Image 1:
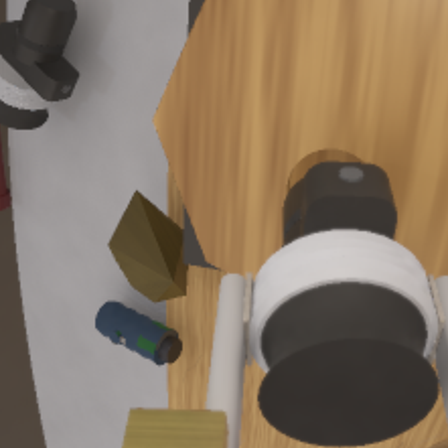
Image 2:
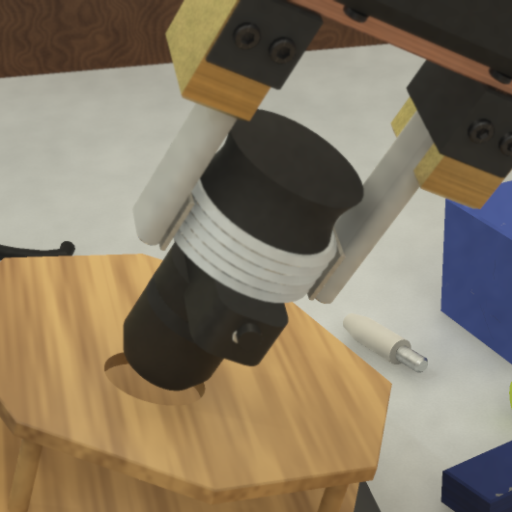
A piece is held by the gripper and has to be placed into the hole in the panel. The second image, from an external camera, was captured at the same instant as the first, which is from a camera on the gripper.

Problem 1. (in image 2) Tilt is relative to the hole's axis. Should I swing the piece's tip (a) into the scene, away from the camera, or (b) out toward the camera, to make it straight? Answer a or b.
b

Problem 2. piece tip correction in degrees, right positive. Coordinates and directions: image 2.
16

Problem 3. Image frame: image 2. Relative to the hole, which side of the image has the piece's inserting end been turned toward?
Left
